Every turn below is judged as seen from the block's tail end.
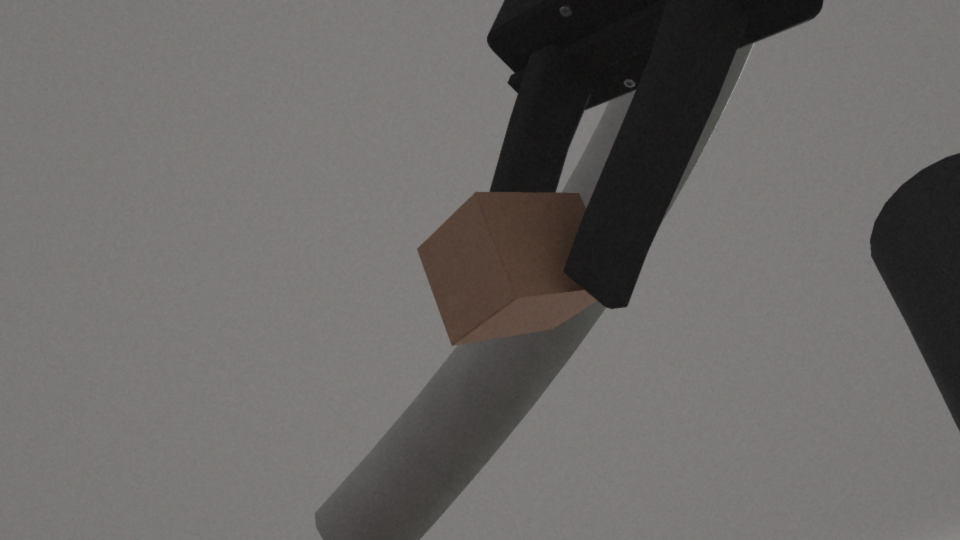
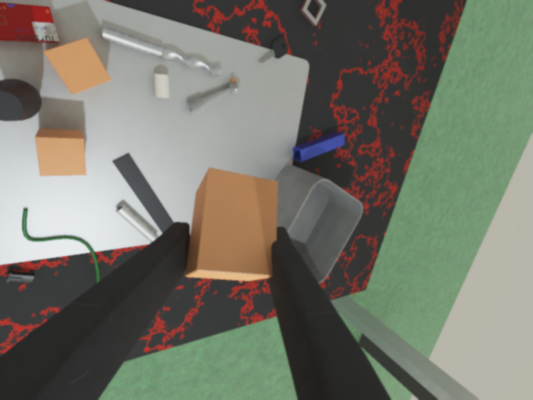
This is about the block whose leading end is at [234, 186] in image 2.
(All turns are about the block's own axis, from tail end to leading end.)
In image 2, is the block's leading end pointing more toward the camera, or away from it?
Away

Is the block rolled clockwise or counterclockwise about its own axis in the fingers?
Clockwise
